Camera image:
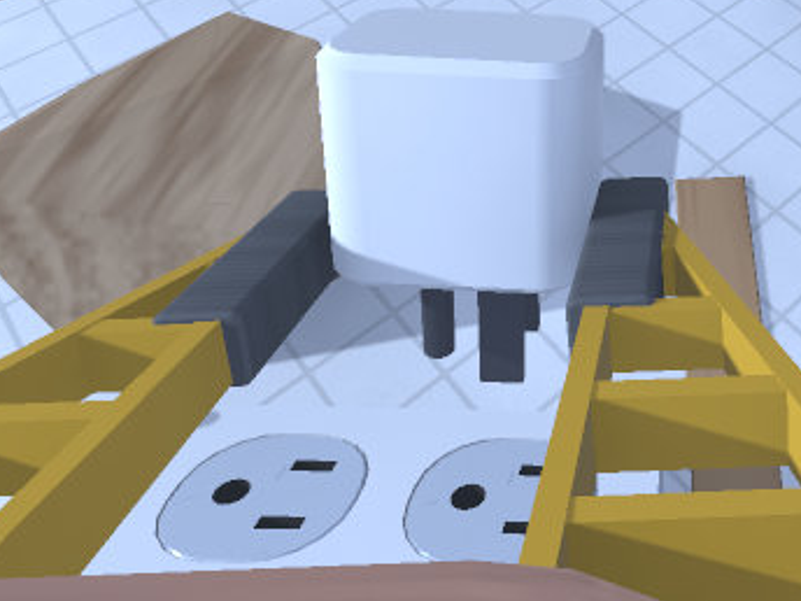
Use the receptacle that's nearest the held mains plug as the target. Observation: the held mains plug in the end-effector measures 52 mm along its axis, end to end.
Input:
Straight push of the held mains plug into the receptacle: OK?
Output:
No. Move the held mains plug 2.6 mm right and 2.6 mm to the far side. Then guide it straight in.
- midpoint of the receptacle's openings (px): x=503, y=497
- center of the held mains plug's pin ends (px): x=478, y=352
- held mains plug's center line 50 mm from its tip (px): x=469, y=44
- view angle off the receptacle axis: 48°
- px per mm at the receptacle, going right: 6.2
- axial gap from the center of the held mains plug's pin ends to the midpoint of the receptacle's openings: 30.2 mm
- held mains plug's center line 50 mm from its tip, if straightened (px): x=459, y=41
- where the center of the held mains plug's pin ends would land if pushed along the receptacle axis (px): x=487, y=511
